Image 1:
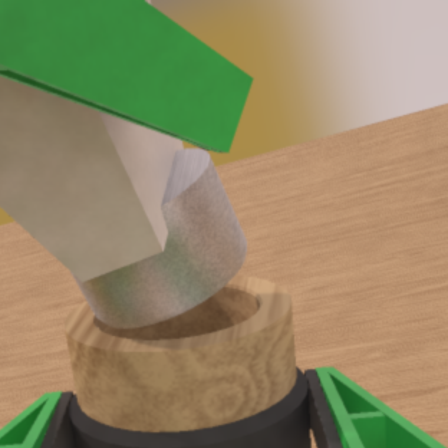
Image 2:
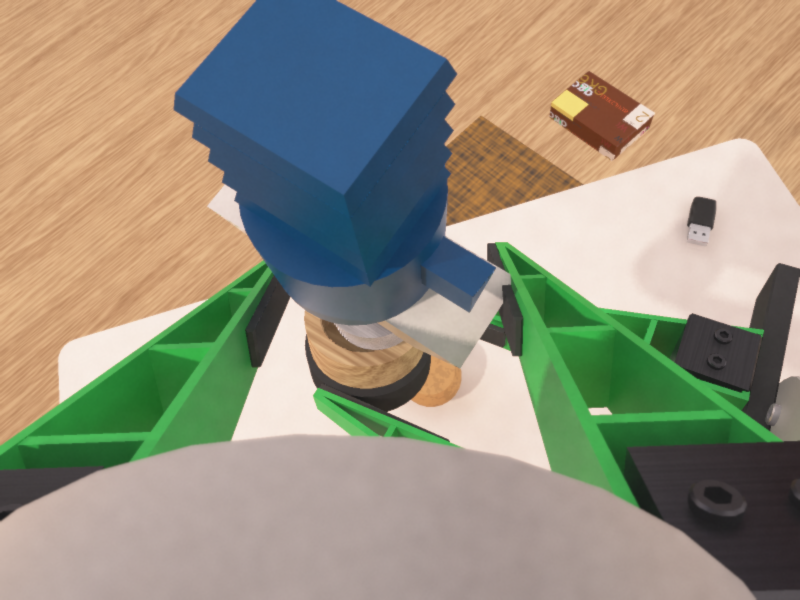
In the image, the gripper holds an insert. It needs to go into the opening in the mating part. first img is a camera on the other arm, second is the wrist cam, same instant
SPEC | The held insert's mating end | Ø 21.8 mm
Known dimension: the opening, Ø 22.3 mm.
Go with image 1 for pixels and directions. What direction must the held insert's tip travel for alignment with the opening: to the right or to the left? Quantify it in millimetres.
Right, 0.3 mm
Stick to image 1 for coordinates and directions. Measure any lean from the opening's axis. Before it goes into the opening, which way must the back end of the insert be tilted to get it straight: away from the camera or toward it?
The back end must be tilted 6° away from the camera.
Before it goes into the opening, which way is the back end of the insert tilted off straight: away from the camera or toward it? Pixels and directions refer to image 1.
The back end is tilted 6° toward the camera.
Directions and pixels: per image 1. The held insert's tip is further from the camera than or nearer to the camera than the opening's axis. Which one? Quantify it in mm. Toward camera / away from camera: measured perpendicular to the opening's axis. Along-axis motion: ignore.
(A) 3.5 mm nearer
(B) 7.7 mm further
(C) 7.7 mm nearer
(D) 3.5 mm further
A
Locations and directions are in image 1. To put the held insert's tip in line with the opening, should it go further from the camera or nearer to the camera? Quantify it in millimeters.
Further, 3.5 mm
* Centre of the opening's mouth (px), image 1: (177, 308)
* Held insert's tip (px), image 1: (172, 281)
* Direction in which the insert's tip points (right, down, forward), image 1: [0.39, 0.76, 0.52]
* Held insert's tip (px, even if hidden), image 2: (376, 307)
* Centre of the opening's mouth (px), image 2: (365, 313)
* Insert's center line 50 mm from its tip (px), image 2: (352, 222)
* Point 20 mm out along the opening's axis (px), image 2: (360, 262)
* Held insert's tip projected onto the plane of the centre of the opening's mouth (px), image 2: (377, 318)
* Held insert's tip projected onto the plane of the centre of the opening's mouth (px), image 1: (176, 317)
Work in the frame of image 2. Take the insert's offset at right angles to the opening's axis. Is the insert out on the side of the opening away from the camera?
No
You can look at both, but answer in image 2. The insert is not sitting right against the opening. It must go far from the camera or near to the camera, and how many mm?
Far from the camera, by 2.0 mm.
